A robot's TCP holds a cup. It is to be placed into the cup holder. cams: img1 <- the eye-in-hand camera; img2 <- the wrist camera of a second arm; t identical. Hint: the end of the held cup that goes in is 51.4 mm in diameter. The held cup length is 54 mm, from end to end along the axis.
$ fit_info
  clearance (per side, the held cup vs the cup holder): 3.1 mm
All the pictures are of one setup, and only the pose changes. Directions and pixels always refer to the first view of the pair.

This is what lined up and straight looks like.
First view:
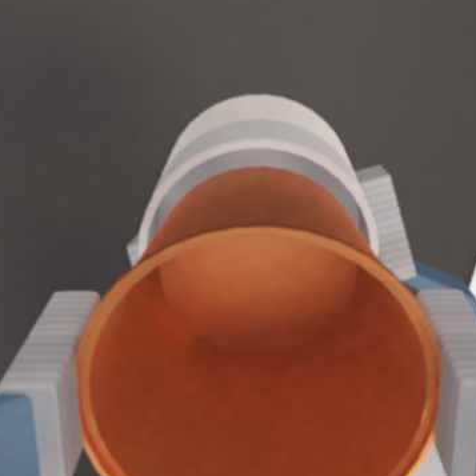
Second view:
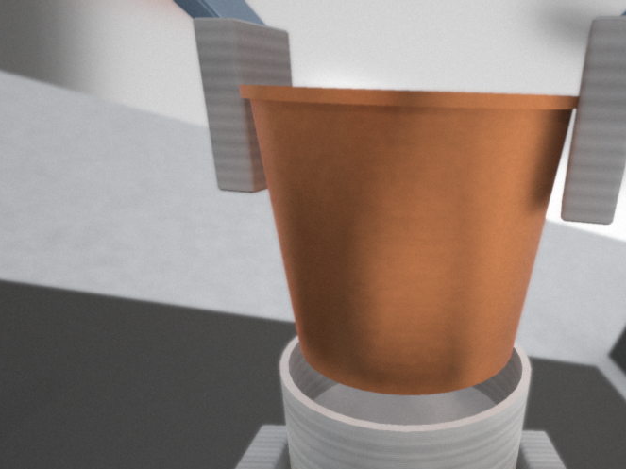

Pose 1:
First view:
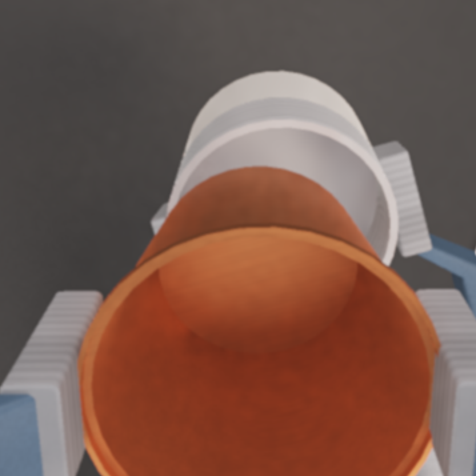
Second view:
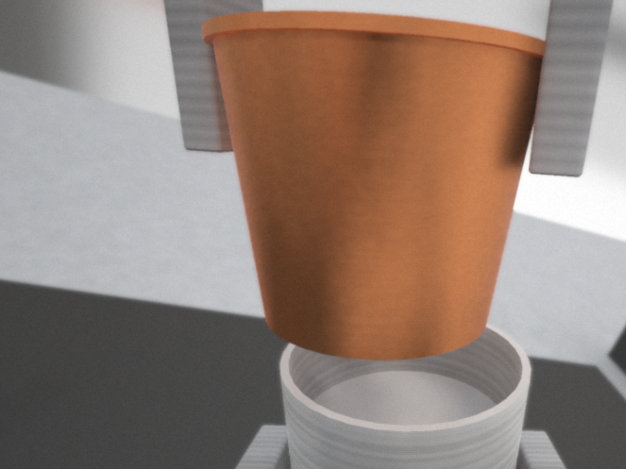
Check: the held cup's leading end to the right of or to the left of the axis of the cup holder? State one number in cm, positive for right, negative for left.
-0.64
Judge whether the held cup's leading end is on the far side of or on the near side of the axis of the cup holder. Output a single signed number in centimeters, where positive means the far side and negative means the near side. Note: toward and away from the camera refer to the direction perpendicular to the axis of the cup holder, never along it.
0.28
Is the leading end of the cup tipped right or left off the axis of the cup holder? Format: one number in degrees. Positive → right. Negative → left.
-1
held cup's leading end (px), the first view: (258, 264)
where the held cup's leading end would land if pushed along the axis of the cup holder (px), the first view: (258, 241)
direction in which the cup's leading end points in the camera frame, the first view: [-0.03, -0.28, 0.96]

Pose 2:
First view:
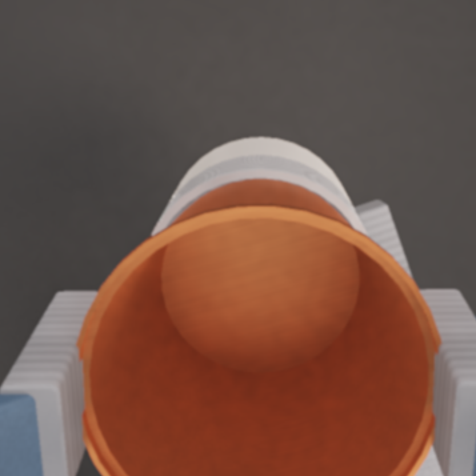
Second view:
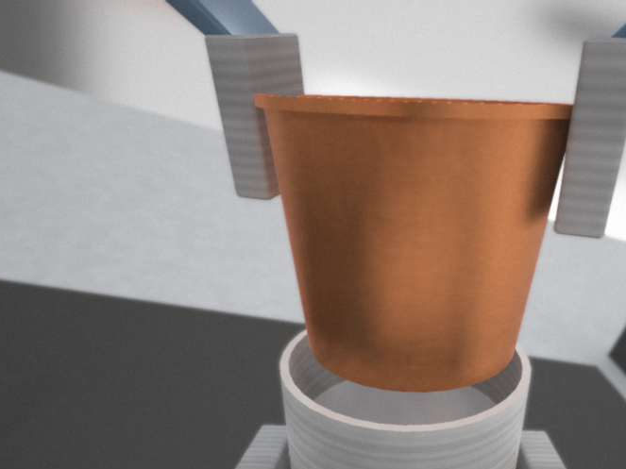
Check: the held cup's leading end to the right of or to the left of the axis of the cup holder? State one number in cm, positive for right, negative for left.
0.02
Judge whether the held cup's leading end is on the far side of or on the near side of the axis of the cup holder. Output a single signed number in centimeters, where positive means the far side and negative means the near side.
-0.37
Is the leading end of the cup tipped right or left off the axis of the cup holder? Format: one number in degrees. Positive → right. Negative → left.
0
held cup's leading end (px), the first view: (260, 278)
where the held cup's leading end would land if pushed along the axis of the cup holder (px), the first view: (260, 274)
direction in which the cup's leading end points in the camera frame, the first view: [-0.01, -0.17, 0.99]

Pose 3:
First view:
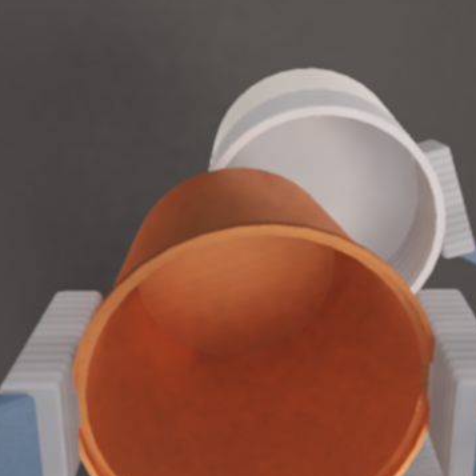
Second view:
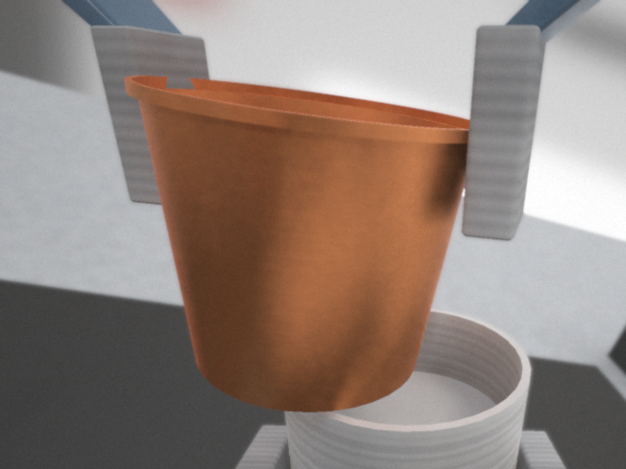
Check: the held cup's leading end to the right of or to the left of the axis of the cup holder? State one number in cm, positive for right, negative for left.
-2.21
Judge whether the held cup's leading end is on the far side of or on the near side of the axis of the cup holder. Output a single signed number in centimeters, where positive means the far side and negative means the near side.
0.75
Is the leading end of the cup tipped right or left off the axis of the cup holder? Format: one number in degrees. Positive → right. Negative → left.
-6
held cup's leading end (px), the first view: (236, 265)
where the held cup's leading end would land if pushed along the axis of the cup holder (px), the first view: (236, 260)
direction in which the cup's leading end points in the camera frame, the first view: [-0.12, -0.27, 0.96]

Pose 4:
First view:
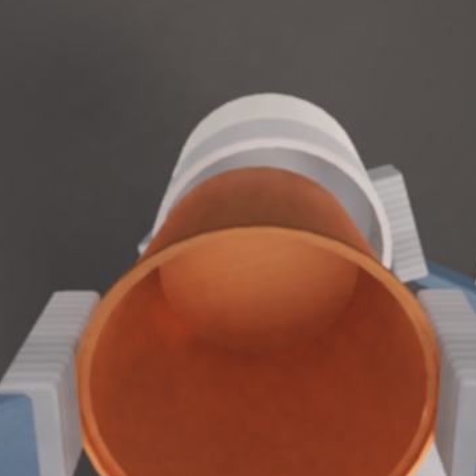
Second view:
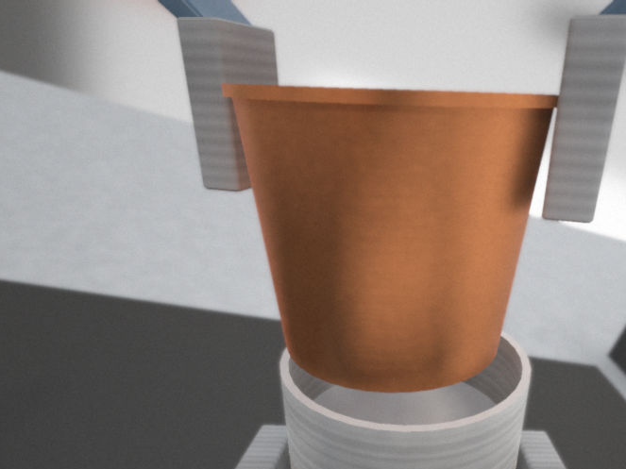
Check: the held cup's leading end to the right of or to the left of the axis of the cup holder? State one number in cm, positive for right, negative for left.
-0.34
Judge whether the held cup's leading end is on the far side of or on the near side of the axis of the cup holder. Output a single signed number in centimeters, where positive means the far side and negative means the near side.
0.02
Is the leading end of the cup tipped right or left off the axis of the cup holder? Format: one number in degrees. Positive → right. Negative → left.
0
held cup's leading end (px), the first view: (258, 264)
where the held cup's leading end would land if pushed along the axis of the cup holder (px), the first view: (258, 255)
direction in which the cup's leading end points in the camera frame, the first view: [-0.02, -0.28, 0.96]

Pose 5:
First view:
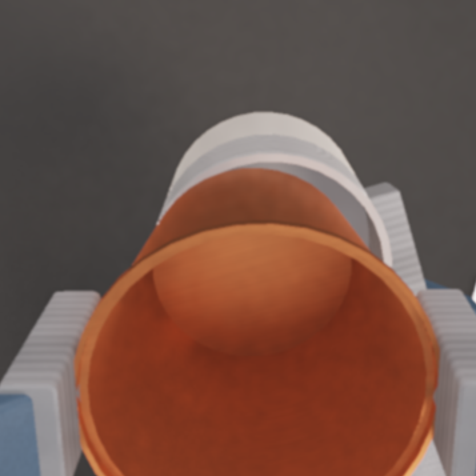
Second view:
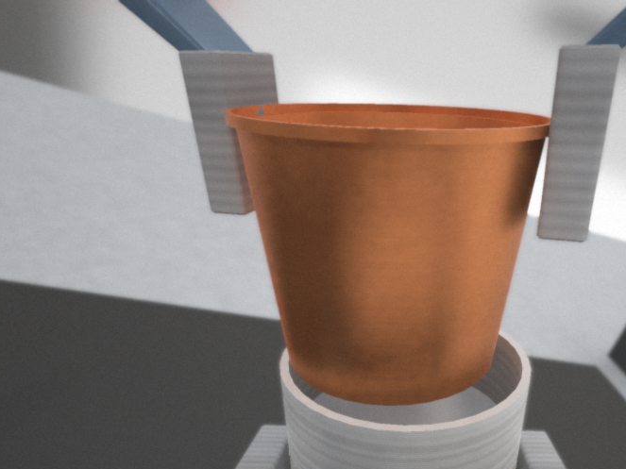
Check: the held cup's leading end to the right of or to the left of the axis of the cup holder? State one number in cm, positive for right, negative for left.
-0.43
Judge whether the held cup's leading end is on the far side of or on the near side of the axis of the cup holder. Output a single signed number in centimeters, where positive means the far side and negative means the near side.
-0.24
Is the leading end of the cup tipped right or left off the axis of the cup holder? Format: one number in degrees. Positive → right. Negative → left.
0
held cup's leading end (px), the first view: (252, 266)
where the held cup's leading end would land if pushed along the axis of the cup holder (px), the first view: (252, 264)
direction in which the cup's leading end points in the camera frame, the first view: [-0.05, -0.26, 0.96]
